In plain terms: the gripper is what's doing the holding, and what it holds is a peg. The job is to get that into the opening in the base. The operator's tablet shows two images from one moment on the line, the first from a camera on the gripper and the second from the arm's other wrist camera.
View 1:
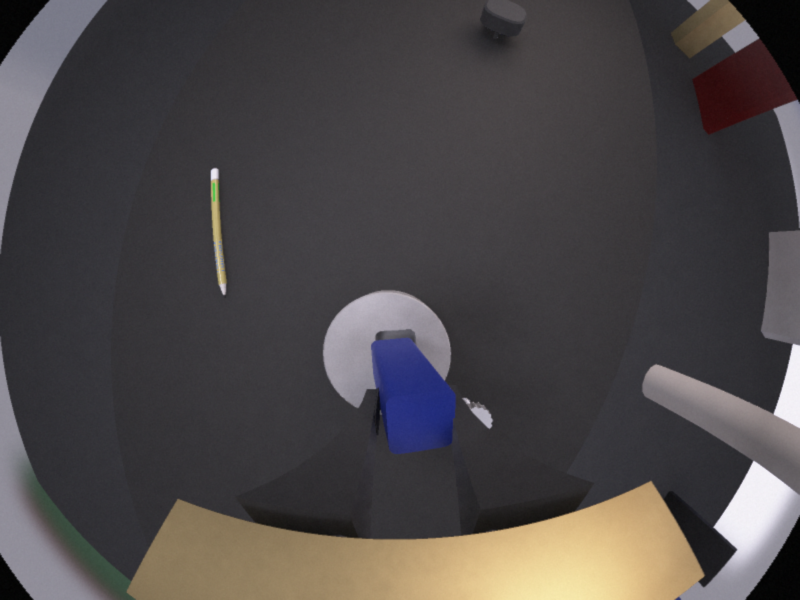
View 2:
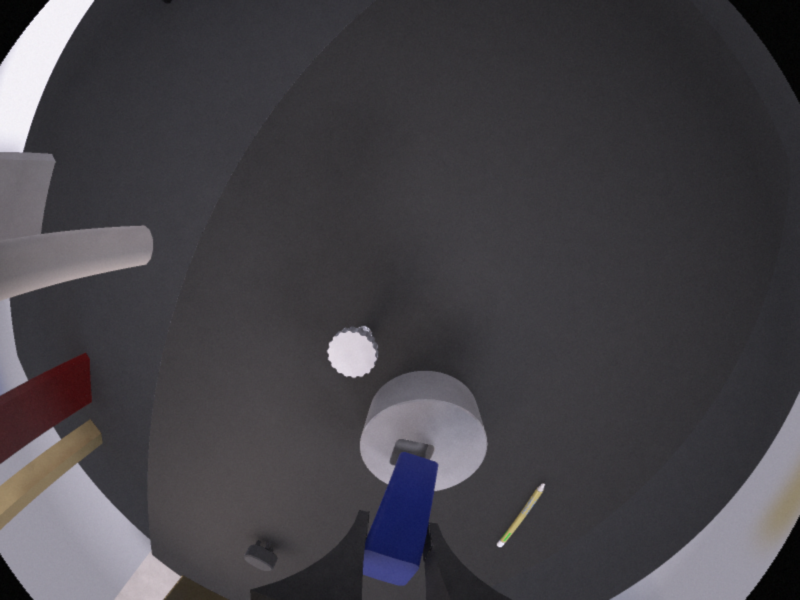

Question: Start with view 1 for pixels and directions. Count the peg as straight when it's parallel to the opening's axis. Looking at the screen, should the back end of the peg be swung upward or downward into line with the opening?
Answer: upward

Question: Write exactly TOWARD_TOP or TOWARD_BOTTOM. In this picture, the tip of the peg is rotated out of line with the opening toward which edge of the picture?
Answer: TOWARD_TOP

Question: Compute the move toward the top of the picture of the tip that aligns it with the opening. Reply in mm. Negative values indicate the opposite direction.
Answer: 1.8

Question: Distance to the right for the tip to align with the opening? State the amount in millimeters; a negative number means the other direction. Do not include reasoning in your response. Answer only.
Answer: 1.8
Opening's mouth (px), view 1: [396, 350]
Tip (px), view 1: [392, 359]
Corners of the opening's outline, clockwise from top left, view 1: [374, 331], [414, 329], [417, 367], [378, 370]
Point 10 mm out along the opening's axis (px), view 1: [396, 353]
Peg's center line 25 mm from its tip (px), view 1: [399, 374]
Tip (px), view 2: [414, 470]
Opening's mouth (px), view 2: [411, 455]
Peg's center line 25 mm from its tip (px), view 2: [406, 498]
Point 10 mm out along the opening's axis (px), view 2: [411, 466]
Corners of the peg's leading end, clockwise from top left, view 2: [400, 450], [440, 462], [426, 489], [390, 477]
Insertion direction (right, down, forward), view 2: [0.10, -0.24, 0.97]
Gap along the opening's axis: 15.4 mm
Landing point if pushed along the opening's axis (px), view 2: [415, 454]
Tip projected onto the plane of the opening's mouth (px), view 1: [393, 352]

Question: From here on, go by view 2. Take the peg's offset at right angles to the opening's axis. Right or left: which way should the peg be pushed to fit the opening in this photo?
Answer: It should be pushed to the left.

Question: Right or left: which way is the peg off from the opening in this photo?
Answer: It's off to the right.
